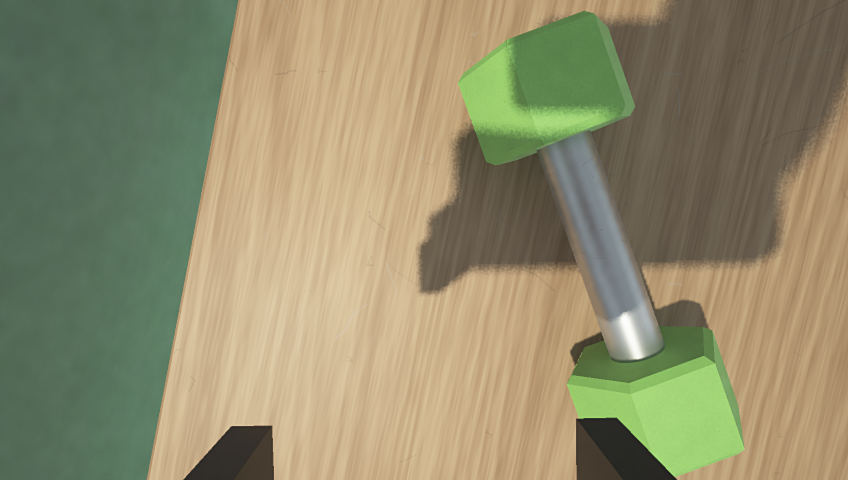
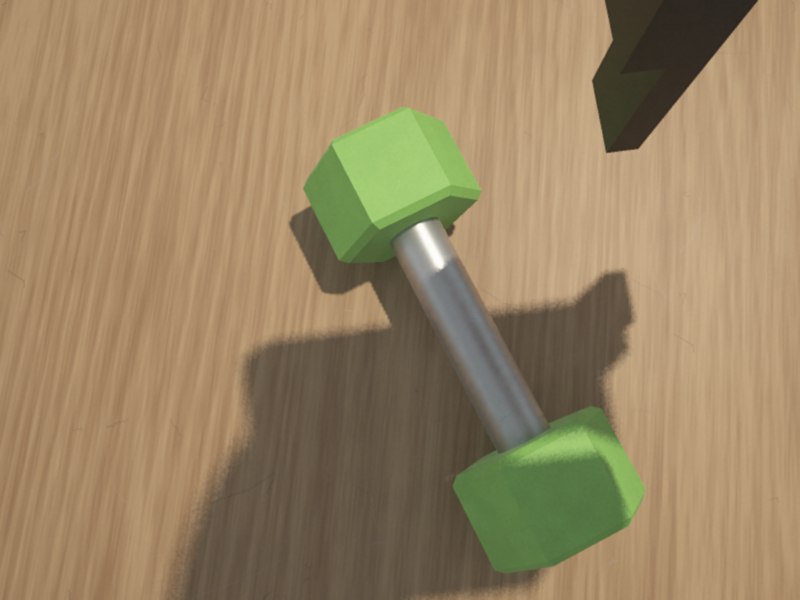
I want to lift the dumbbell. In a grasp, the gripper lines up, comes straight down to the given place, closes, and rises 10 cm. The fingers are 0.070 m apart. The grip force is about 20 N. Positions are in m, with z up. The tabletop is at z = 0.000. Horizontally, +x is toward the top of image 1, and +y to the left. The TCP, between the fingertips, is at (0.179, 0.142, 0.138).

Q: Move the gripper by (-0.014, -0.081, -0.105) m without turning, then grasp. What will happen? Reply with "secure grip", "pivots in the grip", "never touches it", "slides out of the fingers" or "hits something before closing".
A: hits something before closing

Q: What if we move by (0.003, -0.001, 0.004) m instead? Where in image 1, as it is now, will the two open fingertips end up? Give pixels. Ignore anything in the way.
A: (275, 465) and (584, 458)

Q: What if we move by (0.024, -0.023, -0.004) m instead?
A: (374, 364) and (663, 358)
